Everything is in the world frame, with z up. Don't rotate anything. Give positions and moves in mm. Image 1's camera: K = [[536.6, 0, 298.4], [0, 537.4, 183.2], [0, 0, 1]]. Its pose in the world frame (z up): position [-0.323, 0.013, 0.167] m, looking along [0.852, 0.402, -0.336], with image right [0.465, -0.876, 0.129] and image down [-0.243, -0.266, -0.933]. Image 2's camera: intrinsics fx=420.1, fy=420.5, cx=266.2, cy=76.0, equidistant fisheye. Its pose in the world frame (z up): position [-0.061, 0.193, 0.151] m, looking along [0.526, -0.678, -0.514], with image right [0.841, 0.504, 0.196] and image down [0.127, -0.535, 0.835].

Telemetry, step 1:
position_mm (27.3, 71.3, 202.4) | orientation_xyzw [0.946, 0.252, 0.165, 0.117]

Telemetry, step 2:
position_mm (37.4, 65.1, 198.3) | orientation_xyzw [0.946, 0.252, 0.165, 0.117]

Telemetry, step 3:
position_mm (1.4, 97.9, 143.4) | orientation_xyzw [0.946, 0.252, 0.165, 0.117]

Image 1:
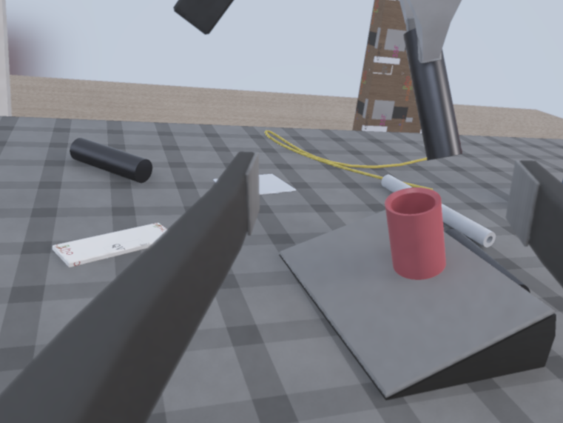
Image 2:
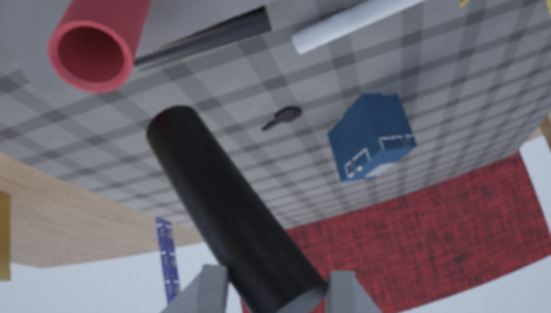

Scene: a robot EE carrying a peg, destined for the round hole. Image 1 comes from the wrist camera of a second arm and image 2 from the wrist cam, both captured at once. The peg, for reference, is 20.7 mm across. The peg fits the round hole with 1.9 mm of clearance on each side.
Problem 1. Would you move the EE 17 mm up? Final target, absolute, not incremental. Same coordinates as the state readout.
(1.4, 97.9, 160.4)
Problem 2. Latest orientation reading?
[0.946, 0.252, 0.165, 0.117]
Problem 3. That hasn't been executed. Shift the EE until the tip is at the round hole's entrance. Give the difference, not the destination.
(-31.5, 6.1, -20.4)
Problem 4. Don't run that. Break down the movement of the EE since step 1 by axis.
(-25.9, 26.6, -59.0)
